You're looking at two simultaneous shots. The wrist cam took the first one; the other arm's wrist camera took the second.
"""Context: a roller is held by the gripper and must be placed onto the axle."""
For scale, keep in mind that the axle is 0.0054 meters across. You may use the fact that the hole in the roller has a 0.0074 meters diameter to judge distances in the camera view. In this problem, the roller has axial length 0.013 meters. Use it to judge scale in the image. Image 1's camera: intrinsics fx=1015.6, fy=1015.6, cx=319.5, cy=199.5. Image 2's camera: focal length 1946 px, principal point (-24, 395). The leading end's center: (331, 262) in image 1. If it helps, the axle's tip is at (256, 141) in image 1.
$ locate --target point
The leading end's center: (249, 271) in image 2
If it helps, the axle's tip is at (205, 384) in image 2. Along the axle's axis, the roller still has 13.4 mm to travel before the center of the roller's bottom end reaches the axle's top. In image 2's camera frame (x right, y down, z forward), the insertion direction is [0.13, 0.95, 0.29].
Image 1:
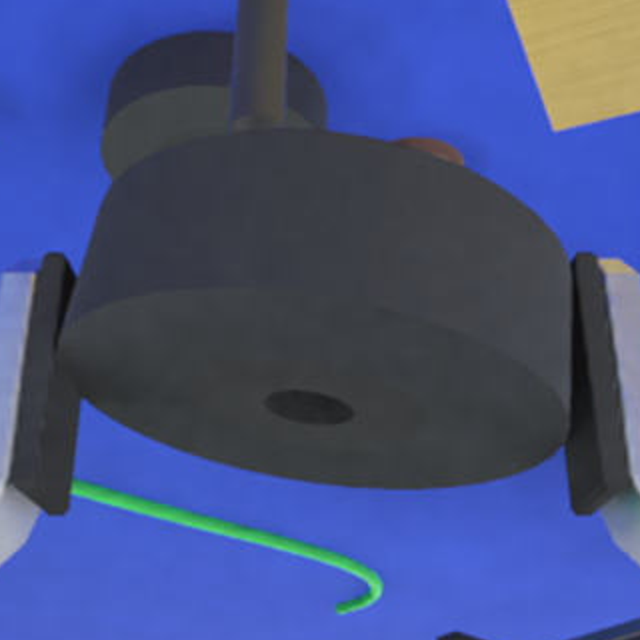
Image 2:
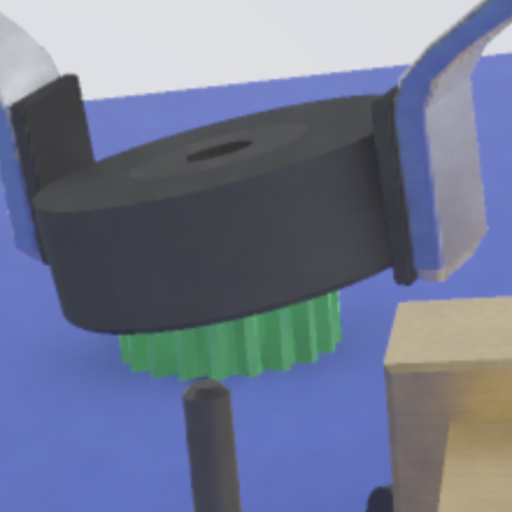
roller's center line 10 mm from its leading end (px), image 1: (314, 369)
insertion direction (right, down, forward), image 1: [0.00, -0.81, 0.58]
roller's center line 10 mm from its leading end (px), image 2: (226, 181)
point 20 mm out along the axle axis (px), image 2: (187, 208)
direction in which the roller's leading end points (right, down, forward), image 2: [0.27, 0.93, 0.24]
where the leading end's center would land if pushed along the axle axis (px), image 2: (259, 390)
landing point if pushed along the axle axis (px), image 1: (330, 143)

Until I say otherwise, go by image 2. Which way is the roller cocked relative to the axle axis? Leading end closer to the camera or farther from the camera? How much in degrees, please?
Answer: 1.5 degrees closer

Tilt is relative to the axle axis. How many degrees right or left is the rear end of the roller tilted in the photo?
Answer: 8.6° left.

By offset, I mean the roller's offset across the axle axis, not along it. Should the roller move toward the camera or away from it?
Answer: away

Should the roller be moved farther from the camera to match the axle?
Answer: Yes
